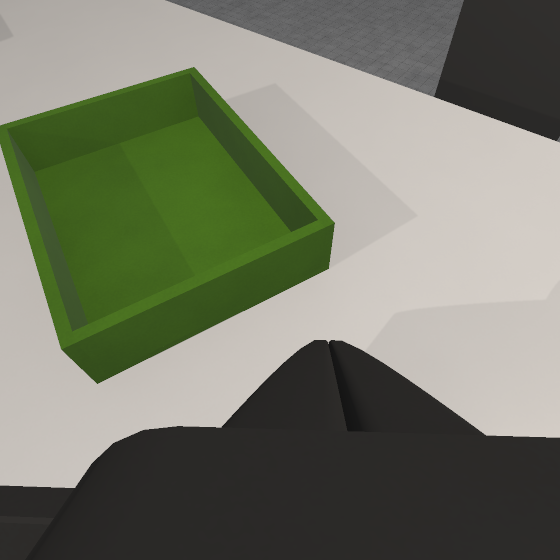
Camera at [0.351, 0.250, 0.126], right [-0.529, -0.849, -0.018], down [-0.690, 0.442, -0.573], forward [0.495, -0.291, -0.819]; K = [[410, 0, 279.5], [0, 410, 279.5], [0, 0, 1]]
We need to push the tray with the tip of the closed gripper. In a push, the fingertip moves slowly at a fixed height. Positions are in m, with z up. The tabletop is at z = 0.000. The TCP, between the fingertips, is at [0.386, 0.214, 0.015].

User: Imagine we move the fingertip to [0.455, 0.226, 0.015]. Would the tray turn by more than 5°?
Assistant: No

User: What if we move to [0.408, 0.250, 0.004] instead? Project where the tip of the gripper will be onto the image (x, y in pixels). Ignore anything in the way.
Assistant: [187, 377]
